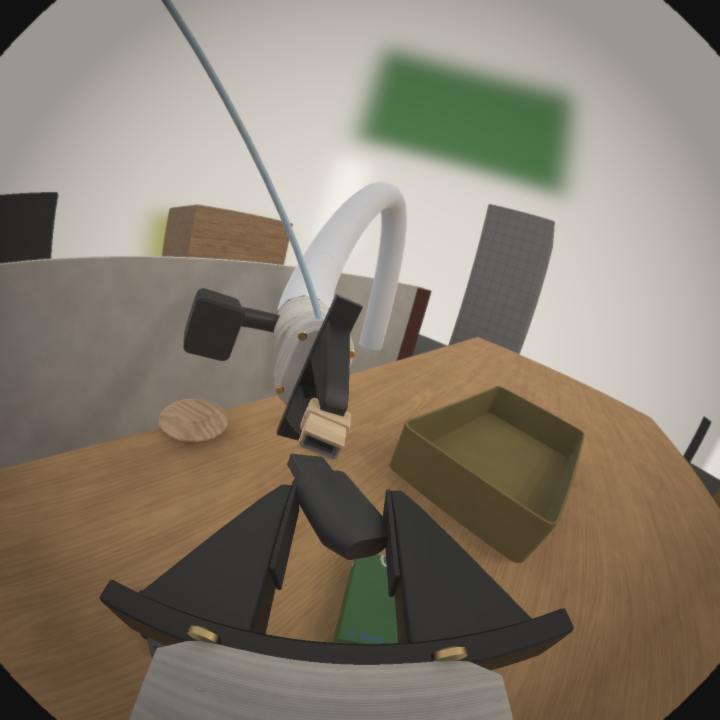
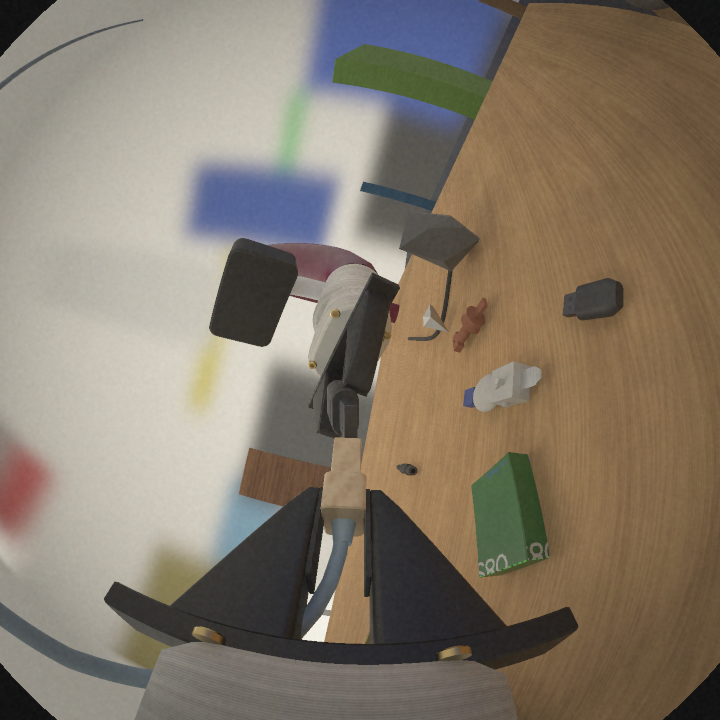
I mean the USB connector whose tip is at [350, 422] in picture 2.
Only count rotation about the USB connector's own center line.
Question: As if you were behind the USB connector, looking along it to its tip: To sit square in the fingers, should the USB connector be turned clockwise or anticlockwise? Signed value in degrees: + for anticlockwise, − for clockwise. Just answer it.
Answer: +22
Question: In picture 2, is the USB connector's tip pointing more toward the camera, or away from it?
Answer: toward
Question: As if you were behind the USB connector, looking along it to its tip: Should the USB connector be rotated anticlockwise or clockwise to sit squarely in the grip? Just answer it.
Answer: anticlockwise
